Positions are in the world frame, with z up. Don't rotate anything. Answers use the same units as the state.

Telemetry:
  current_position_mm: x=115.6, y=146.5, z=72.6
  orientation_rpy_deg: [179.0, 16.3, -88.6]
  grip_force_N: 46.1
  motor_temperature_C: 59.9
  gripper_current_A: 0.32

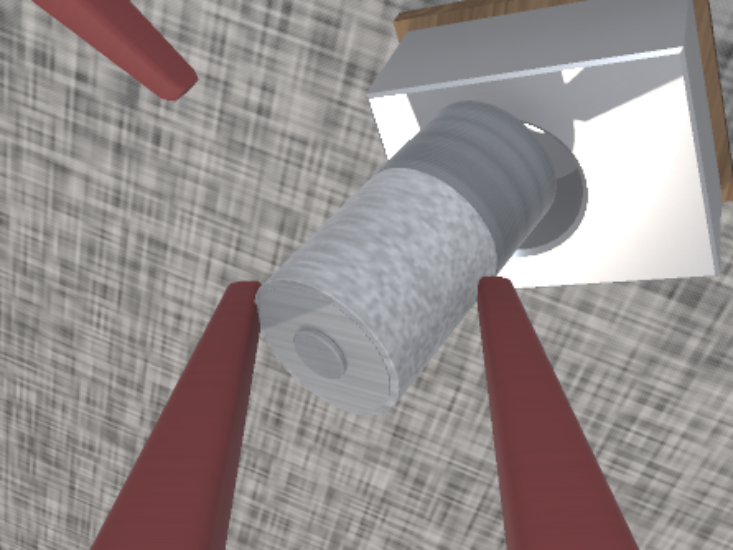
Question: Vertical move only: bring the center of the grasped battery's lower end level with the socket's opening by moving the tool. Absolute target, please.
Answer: x=115.6, y=146.5, z=68.4
